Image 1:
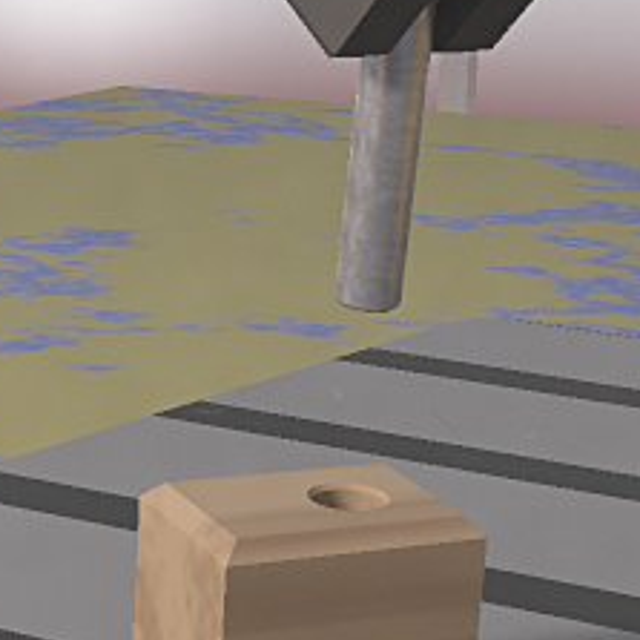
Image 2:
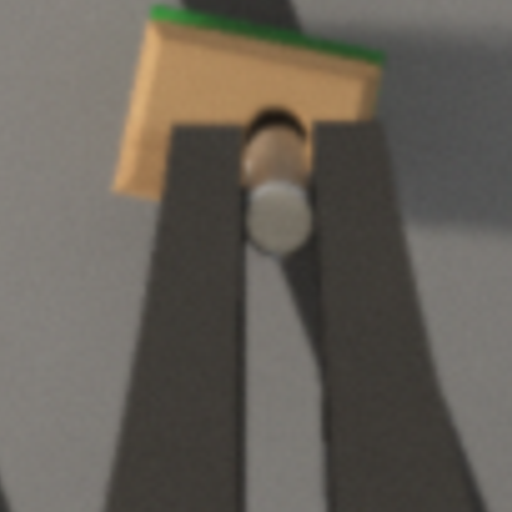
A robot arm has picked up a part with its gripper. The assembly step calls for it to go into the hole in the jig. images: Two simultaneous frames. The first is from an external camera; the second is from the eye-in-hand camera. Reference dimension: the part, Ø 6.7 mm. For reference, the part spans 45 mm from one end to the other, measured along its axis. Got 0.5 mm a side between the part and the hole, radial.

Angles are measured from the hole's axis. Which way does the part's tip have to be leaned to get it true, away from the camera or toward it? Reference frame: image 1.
Toward

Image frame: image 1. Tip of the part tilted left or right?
Left

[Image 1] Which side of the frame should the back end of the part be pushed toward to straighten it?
Left

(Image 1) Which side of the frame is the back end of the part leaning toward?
Right
